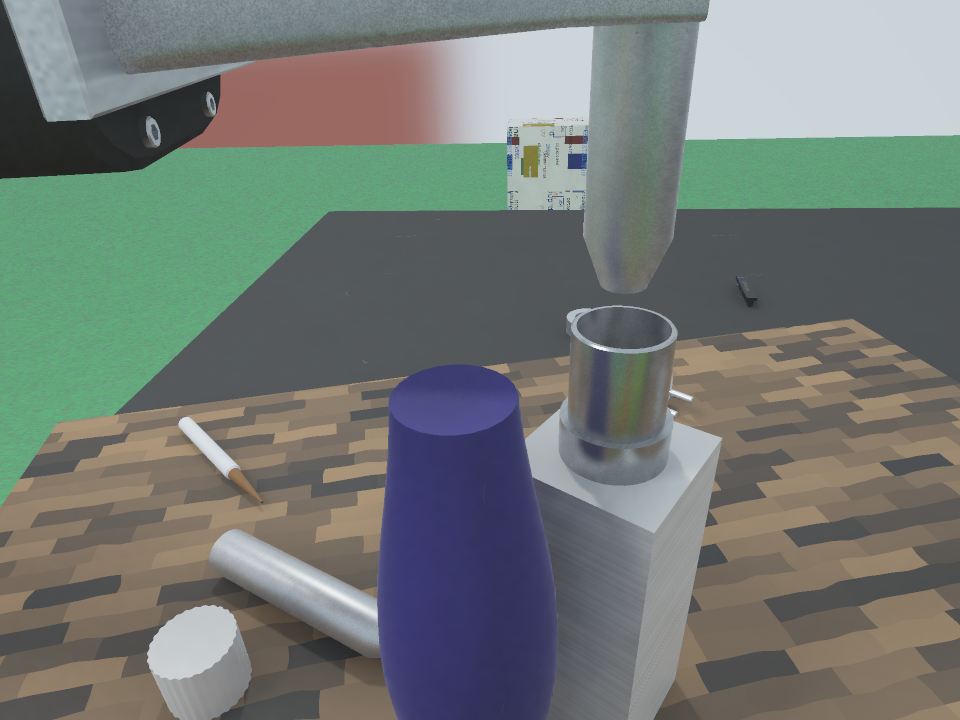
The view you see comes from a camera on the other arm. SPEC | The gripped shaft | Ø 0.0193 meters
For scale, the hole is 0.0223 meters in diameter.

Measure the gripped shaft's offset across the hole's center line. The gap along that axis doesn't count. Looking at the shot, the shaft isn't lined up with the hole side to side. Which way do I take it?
Right
